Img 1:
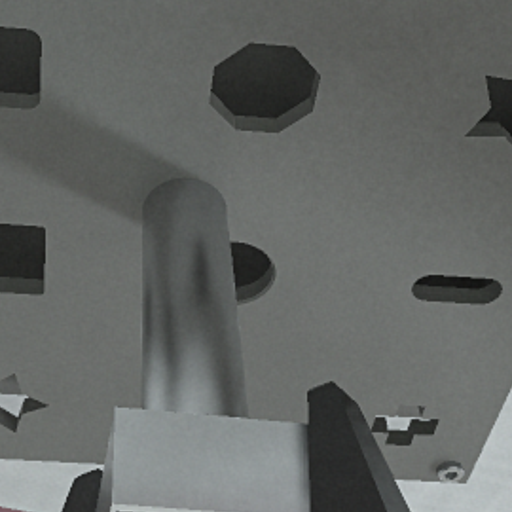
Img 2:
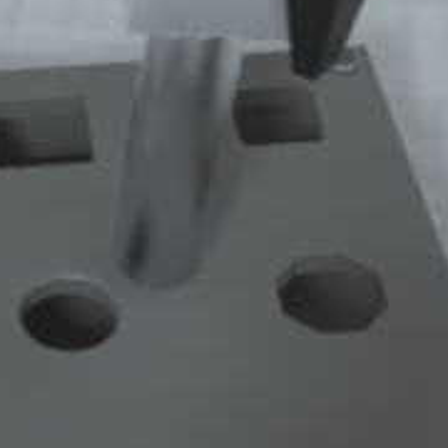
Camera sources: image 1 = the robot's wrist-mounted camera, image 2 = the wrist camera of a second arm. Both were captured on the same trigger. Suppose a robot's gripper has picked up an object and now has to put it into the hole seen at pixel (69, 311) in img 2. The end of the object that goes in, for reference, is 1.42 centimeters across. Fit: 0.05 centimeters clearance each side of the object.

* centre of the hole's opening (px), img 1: (230, 274)
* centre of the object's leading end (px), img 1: (184, 212)
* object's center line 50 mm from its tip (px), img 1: (196, 449)
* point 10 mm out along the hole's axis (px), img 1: (232, 316)
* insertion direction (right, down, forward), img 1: [-0.01, -0.62, 0.78]
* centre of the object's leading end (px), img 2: (155, 255)
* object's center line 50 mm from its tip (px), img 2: (200, 10)
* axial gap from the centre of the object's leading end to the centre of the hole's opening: 0.8 mm
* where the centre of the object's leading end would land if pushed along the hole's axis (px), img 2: (155, 259)
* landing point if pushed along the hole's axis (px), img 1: (184, 209)
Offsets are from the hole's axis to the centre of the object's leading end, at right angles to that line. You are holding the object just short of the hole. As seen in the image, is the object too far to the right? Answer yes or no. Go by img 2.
Yes
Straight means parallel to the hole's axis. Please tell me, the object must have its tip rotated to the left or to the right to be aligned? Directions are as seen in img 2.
To the right.
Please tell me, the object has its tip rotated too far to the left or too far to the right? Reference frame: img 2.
Too far to the left.
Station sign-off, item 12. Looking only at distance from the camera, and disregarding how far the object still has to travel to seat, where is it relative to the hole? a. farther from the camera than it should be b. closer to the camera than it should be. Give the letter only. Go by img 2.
a
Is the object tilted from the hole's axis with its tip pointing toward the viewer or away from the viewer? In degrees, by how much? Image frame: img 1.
away, 4.9 degrees
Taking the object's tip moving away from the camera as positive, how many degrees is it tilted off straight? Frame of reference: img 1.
4.9°
